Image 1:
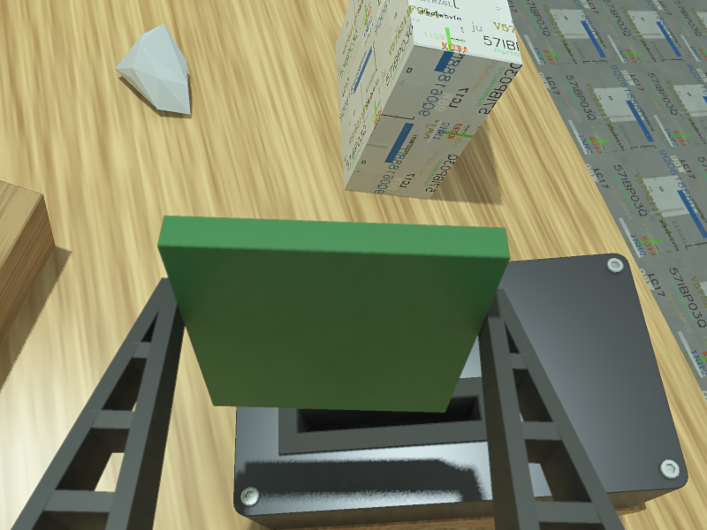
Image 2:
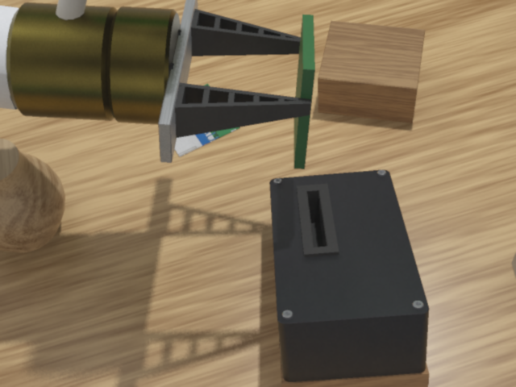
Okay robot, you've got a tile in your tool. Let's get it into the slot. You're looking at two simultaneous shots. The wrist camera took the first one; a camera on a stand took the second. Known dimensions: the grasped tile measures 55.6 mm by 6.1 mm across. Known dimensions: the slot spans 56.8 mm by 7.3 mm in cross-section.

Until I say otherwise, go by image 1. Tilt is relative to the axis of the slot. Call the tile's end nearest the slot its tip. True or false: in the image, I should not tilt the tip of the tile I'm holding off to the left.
True
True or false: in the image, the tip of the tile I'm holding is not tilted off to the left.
False
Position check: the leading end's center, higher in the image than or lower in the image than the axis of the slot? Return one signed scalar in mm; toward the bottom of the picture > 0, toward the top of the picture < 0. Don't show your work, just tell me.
7.7
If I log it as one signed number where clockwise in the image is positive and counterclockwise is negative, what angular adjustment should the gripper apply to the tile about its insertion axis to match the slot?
-3°
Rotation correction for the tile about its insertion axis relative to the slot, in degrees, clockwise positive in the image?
-3
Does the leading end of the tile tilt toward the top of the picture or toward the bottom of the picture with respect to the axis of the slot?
down
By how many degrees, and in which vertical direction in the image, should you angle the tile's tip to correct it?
7° up
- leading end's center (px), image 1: (330, 397)
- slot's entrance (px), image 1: (387, 414)
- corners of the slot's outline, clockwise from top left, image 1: (297, 408), (477, 396), (480, 419), (297, 432)
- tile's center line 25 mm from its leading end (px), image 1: (331, 350)
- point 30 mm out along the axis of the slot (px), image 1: (384, 386)
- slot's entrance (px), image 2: (316, 216)
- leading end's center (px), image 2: (299, 138)
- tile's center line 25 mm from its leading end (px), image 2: (302, 103)
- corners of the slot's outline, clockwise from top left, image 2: (307, 190), (318, 189), (326, 245), (314, 246)
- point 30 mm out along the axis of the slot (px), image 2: (314, 175)
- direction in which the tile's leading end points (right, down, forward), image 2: [-0.04, 0.75, 0.66]
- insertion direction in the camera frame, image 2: [0.09, 0.82, 0.57]
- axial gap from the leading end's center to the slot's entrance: 47.6 mm
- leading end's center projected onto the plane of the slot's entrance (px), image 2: (303, 204)
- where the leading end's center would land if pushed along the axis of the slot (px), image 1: (346, 439)
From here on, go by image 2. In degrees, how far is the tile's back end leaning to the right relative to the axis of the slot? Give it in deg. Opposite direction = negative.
7
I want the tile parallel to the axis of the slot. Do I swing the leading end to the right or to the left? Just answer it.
right
